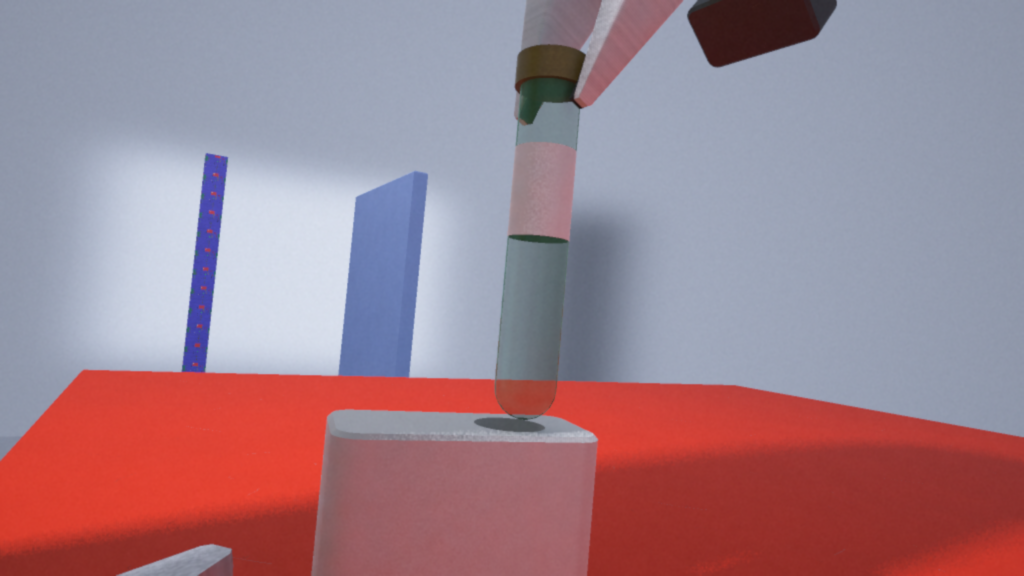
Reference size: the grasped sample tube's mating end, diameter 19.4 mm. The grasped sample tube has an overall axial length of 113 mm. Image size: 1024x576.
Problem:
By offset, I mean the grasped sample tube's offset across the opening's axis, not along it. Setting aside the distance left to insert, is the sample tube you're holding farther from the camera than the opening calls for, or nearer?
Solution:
Nearer
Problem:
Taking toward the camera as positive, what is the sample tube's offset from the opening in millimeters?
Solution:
3.1 mm
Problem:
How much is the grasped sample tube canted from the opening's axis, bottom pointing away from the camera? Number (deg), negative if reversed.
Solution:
0
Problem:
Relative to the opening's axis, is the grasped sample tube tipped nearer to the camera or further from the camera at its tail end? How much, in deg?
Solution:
0 degrees
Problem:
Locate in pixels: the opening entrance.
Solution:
(509, 424)
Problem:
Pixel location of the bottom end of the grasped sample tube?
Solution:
(522, 418)
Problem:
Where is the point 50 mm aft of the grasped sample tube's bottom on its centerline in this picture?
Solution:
(536, 258)
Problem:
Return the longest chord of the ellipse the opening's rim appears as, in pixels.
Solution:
71 px
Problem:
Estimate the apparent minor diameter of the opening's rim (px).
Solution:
13 px
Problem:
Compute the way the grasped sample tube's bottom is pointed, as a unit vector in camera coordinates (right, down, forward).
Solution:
[-0.09, 1.00, -0.04]
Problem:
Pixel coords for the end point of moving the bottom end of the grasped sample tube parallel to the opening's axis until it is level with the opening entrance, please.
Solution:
(522, 427)
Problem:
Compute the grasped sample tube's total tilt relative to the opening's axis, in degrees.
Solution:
0 degrees
